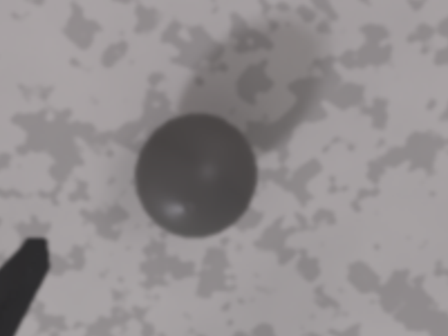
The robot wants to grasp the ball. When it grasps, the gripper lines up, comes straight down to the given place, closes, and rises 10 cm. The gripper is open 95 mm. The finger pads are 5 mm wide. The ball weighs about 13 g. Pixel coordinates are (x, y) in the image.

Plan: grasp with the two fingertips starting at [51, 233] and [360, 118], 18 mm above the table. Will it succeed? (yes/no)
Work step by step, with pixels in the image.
Way in: clear.
The fingers overlap it by 17 mm from their tips.
Width at the pads: 33 mm
Once gripped, the pads press on it about 10° from head-on.
Weight: about 13 g
Center of mass: [196, 174], 1 mm horizontally from the middle of where it's gripped
The pads can hold that.
Answer: yes
